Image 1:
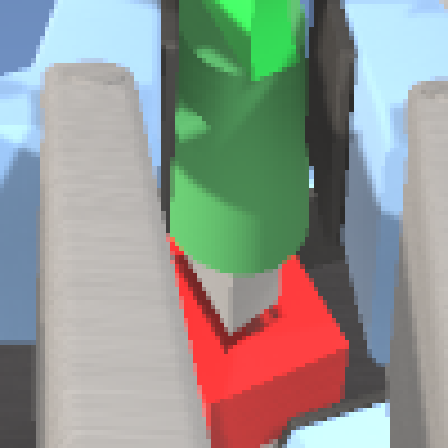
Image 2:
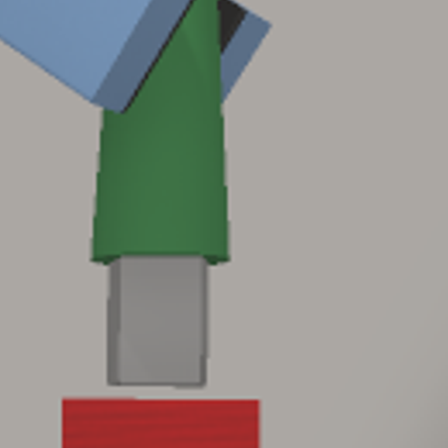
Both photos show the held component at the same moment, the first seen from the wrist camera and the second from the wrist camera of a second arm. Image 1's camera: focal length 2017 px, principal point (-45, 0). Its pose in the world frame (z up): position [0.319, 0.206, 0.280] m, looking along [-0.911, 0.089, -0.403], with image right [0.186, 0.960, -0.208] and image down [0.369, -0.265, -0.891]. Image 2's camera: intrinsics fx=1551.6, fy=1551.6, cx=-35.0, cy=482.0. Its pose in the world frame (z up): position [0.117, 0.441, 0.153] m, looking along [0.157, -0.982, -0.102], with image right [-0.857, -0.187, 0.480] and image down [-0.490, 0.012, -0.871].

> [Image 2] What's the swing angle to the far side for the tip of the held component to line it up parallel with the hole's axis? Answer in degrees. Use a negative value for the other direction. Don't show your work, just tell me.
0
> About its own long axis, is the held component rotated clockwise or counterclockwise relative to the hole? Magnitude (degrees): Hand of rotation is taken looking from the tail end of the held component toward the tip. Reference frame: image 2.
0°
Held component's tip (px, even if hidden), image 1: (230, 279)
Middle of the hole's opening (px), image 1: (229, 288)
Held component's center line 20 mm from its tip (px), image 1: (234, 181)
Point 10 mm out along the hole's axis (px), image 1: (231, 242)
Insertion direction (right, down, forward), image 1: [0.09, 0.61, 0.79]
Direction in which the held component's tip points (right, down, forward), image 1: [0.09, 0.61, 0.79]
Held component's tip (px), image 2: (158, 385)
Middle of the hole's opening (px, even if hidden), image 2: (157, 401)
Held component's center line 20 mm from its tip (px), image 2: (160, 223)
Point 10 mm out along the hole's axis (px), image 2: (158, 320)
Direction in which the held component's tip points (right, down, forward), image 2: [-0.01, 1.00, 0.02]
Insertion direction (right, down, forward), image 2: [-0.01, 1.00, 0.02]
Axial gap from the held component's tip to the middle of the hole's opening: 2 mm
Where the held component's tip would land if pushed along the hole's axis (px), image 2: (157, 401)
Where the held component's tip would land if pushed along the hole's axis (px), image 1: (230, 287)
